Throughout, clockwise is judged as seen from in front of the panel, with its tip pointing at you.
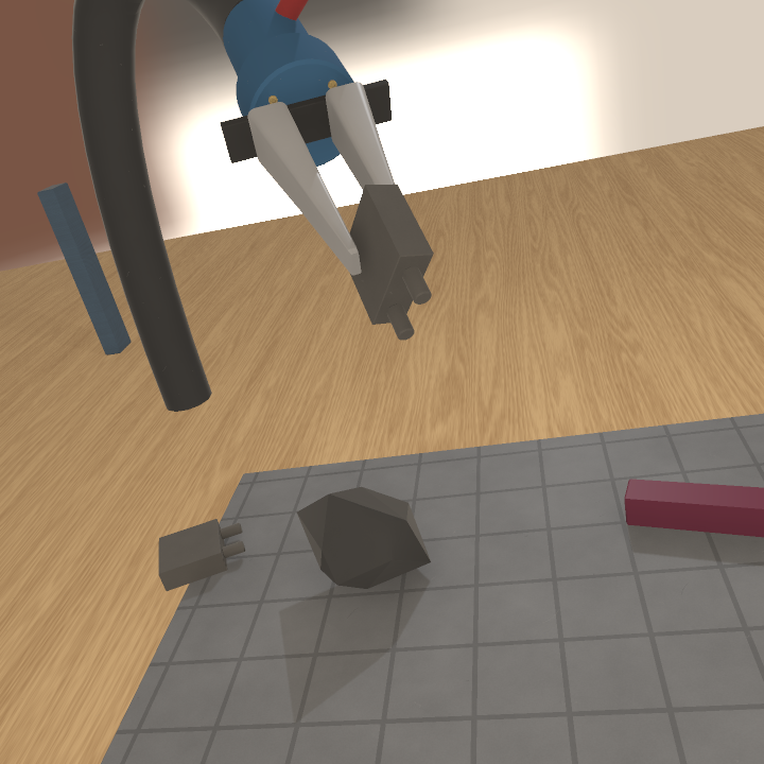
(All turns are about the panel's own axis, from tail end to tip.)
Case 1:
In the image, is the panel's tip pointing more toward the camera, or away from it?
Toward
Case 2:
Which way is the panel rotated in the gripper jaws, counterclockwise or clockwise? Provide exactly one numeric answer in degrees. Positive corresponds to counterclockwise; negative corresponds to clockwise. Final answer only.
-19
